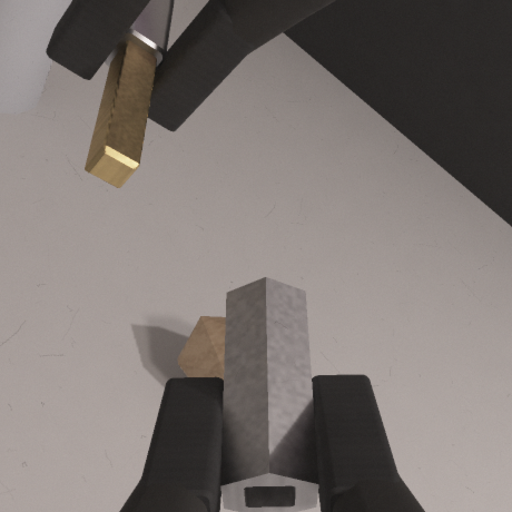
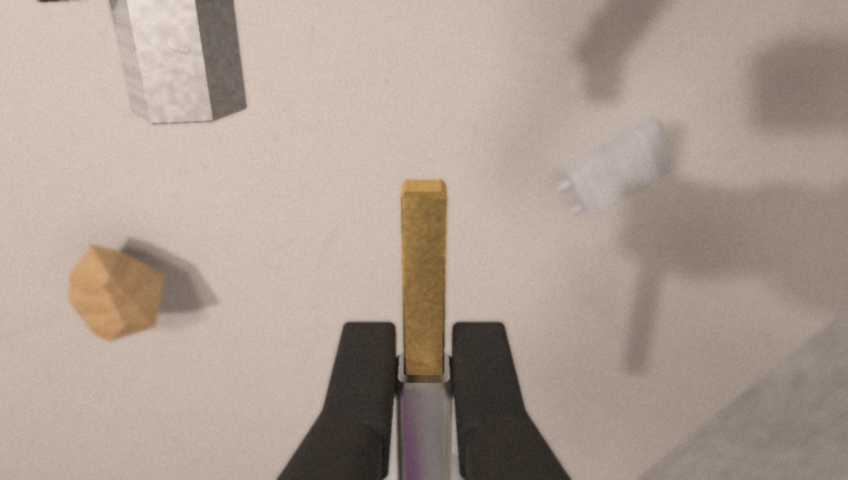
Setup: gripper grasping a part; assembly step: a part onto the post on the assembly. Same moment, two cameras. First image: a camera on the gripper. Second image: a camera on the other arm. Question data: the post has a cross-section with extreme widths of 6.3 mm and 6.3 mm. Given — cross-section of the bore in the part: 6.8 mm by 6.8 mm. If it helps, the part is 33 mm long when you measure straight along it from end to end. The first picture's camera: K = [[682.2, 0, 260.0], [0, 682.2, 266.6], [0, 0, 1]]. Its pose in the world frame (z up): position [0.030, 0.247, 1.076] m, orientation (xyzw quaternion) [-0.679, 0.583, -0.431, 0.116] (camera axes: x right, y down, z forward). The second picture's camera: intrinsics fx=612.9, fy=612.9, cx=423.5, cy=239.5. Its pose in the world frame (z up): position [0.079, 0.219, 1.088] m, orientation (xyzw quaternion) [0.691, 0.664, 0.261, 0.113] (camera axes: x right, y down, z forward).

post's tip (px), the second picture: [423, 185]
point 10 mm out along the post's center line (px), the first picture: [101, 216]
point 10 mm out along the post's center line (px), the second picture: [423, 114]

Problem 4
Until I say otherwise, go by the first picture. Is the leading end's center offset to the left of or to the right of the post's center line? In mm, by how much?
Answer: right, 26 mm

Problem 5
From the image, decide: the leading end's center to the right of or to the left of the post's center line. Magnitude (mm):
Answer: right, 26 mm
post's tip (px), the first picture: [111, 170]

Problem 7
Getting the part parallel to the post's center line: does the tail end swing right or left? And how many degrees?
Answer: 0.0 deg
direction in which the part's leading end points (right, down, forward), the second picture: [0.00, 0.90, 0.43]
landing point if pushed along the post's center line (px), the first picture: [265, 259]
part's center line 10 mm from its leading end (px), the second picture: [177, 33]
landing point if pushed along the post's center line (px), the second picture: [202, 183]
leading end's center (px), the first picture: [266, 304]
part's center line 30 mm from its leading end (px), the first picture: [269, 478]
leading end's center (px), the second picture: [190, 111]
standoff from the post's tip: 10 mm

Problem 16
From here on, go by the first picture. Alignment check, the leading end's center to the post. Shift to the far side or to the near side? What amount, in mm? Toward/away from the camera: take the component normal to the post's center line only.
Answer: near side, 17 mm

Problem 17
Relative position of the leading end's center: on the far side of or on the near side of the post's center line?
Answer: far side
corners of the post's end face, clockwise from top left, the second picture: [405, 179], [442, 179], [443, 192], [404, 192]
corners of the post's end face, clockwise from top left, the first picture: [104, 151], [135, 168], [117, 188], [87, 172]

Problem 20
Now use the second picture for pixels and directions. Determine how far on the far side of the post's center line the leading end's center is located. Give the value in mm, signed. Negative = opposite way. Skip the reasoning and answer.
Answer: 7

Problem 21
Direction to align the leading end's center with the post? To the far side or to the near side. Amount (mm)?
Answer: near side, 7 mm
